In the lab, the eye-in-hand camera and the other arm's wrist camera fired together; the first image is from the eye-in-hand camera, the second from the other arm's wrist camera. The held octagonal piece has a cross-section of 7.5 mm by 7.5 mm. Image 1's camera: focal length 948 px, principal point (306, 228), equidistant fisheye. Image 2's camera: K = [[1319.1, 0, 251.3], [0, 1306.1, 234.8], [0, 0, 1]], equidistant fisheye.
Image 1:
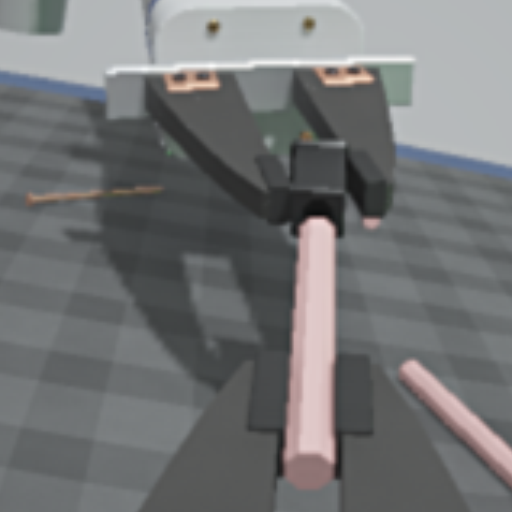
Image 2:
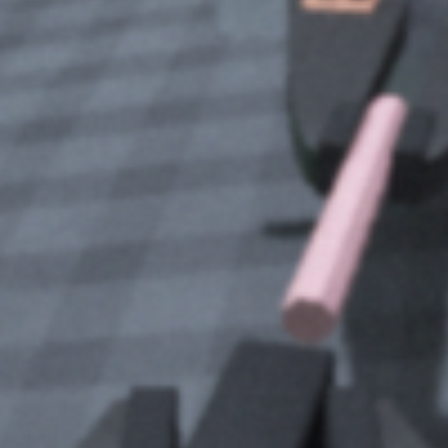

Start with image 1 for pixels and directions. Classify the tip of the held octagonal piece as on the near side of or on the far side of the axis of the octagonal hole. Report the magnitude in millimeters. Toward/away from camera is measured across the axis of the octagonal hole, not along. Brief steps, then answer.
Image 1: tip at (317, 233), octagonal hole at (318, 214)
Image 2: tip at (307, 321), octagonal hole at (286, 384)
Let g be the gap along the axis, d the offset away from image 1's camera, and s the offset to the right in image 1
s ≈ -0.1 mm
In image 1 it looks 4.4 mm out along the axis: 0.42 g + 0.91 d = 4.4
In image 2 it looks 9.7 mm out along the axis: 0.57 g - 0.79 d - 0.24 s = 9.7
Solving: g = 14.4 mm, d = -1.8 mm
So: near side, 1.8 mm

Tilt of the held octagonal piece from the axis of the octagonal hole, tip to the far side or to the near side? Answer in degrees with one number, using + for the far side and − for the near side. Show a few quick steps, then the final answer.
If it were straight, the held octagonal piece would be seen about 26° from end-on
It's seen about 26° from end-on
Its tail end leans 26 - 26 = 0°
So: 0
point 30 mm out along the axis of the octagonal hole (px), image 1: (316, 271)
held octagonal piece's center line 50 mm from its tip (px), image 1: (313, 349)
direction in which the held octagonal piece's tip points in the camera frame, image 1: [0.02, -0.43, 0.90]
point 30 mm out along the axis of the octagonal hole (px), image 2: (326, 282)
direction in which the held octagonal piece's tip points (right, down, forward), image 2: [-0.23, 0.43, -0.87]
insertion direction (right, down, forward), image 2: [-0.23, 0.43, -0.87]
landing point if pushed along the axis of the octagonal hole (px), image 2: (286, 373)
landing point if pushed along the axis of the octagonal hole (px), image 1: (317, 207)

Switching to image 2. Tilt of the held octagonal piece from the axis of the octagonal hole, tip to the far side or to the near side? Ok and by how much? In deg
0°
